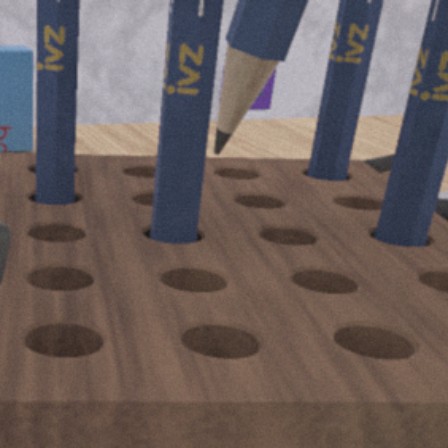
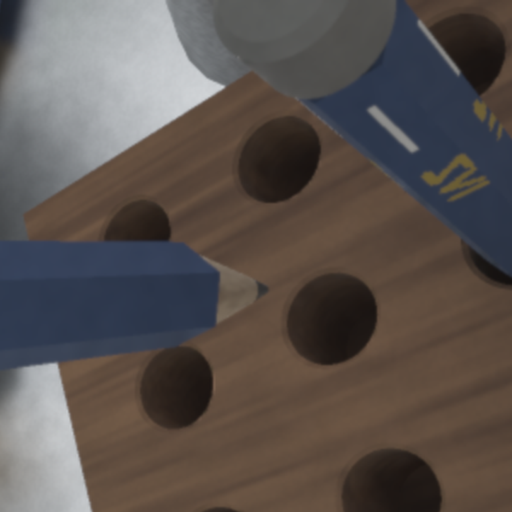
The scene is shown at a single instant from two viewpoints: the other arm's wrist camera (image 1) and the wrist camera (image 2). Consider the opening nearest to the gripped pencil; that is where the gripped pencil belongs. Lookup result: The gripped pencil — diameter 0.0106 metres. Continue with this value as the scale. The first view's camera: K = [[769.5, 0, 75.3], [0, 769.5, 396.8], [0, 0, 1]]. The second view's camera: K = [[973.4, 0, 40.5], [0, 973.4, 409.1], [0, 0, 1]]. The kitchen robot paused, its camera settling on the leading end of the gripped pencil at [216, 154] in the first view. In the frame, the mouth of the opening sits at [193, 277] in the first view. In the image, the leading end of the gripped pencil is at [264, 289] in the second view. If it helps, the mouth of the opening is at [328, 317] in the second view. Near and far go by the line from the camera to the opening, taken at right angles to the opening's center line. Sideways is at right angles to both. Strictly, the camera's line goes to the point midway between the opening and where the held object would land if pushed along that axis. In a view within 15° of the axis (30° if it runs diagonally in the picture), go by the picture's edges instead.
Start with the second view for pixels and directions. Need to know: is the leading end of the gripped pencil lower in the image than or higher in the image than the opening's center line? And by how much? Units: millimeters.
Lower, 0.2 mm

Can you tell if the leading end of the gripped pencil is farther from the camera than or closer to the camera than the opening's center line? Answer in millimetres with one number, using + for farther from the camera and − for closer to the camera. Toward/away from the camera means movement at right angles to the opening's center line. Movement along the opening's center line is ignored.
-2.1

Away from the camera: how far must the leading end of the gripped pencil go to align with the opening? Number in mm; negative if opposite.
2.1
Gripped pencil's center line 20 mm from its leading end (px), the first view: [260, 33]
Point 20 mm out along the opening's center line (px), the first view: [206, 170]
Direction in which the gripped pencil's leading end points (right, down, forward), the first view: [-0.24, 0.76, 0.60]
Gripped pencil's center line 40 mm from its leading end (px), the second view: [28, 304]
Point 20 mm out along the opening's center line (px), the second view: [260, 285]
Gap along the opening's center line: 22.5 mm
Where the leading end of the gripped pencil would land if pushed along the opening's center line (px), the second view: [341, 325]
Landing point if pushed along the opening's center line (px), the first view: [201, 275]
